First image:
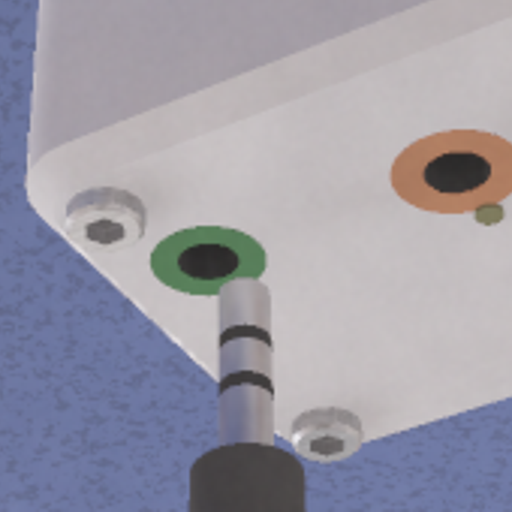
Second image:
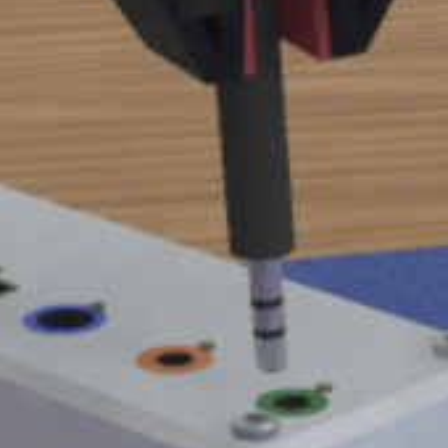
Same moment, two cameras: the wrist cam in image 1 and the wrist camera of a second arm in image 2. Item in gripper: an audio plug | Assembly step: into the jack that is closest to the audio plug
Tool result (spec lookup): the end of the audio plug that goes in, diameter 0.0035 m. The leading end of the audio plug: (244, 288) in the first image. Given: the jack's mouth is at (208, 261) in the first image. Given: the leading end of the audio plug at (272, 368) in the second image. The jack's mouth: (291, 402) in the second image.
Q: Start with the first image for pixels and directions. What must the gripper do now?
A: Tilt the audio plug's rear end 3° away from the viewer, pivoting on its tip. Shift the audio plug 2.4 mm to the left and 1.5 mm away from the viewer. Then push it straight in.
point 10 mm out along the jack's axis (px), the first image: (210, 390)
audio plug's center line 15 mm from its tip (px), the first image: (247, 490)
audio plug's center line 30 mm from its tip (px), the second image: (250, 105)
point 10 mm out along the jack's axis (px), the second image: (289, 316)
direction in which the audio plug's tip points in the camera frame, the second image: [0.06, 0.88, 0.47]
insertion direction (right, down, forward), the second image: [0.02, 0.89, 0.45]
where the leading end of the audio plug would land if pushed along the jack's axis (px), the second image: (273, 396)
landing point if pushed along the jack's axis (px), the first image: (242, 247)
